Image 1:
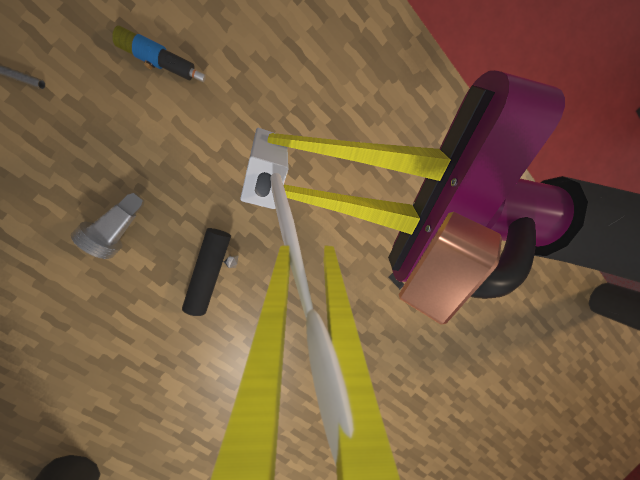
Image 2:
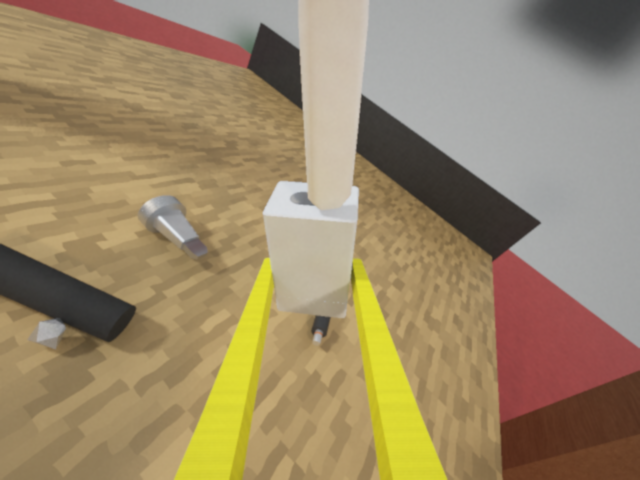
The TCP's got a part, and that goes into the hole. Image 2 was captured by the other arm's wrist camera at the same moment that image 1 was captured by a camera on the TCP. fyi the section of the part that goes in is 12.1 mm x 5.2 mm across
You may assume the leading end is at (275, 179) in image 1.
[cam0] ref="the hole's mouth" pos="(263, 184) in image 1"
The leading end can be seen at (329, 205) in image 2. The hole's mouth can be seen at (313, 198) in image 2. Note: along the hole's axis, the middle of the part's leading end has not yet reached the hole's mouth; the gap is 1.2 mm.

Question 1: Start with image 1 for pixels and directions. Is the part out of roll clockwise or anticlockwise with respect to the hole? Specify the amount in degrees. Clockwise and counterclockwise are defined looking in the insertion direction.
anticlockwise, 18.6°

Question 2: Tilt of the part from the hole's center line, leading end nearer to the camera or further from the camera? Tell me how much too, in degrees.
nearer, 1.5°

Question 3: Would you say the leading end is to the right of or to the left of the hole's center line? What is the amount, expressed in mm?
right, 5.7 mm

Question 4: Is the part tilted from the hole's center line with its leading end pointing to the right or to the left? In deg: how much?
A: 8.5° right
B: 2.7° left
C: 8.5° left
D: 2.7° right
C

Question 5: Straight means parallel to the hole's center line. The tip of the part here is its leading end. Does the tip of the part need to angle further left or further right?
Further right

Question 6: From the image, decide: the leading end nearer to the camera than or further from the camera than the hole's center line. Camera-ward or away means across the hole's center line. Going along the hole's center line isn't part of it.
nearer

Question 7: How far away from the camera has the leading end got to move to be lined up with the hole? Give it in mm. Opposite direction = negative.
4.3
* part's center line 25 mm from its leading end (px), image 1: (282, 207)
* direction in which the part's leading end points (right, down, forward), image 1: [-0.25, -0.65, 0.71]
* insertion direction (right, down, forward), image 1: [-0.11, -0.63, 0.77]
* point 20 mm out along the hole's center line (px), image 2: (313, 131)
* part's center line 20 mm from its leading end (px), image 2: (330, 139)
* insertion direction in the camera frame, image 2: [-0.01, 0.77, 0.64]
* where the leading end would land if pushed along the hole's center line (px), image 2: (329, 209)
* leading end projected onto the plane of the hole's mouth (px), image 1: (275, 178)

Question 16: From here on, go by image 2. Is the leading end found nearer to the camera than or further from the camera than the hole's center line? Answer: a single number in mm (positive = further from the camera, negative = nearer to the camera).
-5.4

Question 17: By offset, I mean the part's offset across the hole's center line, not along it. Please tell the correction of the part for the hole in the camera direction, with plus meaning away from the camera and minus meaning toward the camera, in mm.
+5.4 mm
